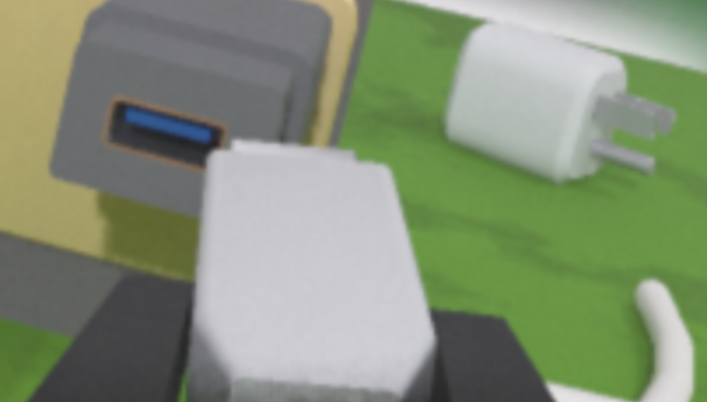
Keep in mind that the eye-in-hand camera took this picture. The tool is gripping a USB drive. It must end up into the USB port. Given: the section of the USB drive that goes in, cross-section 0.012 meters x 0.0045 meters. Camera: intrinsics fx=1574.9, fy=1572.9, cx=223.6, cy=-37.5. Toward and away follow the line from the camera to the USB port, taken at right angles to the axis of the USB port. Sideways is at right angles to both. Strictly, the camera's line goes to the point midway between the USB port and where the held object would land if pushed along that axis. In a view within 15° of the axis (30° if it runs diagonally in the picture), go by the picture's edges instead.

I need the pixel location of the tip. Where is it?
[291, 166]
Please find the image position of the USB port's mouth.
[164, 135]
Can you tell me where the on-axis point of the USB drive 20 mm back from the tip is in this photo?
[297, 242]
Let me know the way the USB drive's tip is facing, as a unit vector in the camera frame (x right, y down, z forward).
[0.02, -0.19, 0.98]
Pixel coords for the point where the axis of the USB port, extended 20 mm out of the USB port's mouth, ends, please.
[129, 182]
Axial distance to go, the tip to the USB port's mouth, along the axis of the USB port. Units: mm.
19.0 mm
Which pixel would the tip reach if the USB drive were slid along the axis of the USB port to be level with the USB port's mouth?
[307, 122]
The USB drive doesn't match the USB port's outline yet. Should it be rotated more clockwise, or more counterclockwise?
It should be rotated more clockwise.
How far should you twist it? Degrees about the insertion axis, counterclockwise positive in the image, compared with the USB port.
-7.9
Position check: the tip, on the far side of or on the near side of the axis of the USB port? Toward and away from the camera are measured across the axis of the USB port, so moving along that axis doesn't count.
Near side
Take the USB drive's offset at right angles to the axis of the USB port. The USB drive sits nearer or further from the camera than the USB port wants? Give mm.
Nearer, 9.0 mm.
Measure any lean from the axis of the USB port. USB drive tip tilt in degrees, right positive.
-7.7
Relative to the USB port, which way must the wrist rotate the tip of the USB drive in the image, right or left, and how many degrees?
Right, 7.7 degrees
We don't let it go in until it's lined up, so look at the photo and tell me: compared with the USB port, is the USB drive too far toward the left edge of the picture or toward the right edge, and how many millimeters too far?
Toward the right edge, 13.0 mm
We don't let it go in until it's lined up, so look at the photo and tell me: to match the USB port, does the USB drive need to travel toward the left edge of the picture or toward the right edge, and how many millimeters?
Toward the left edge, 13.0 mm
